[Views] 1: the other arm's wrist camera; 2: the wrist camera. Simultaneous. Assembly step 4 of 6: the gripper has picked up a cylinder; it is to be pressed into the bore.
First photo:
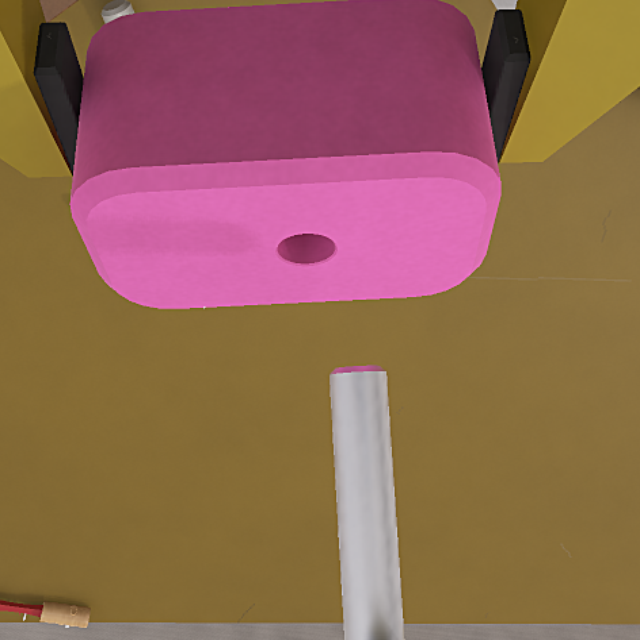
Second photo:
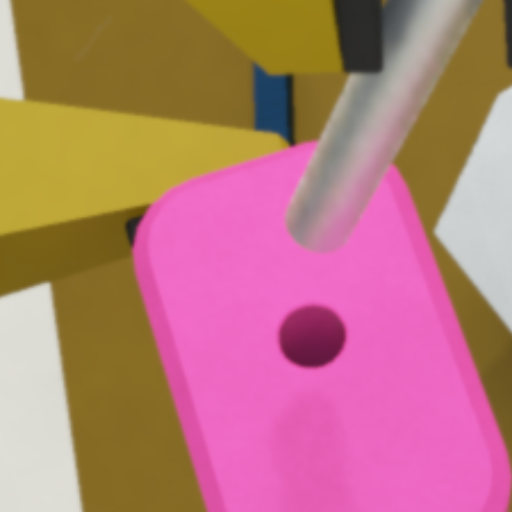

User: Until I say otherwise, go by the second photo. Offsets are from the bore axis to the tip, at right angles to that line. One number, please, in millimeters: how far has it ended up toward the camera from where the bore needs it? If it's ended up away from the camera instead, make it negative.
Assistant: -4.4 mm
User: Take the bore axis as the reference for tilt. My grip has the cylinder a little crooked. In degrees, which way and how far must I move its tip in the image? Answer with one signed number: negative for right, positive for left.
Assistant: -21°
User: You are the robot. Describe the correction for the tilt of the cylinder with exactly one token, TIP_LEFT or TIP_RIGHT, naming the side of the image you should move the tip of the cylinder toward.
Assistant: TIP_RIGHT
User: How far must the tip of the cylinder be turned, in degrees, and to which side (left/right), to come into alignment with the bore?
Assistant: 21 degrees, right
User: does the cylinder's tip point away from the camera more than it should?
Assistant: no
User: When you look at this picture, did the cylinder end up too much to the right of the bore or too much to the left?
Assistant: right
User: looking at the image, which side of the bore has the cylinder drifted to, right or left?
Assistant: right
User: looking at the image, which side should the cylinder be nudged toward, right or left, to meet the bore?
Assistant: left
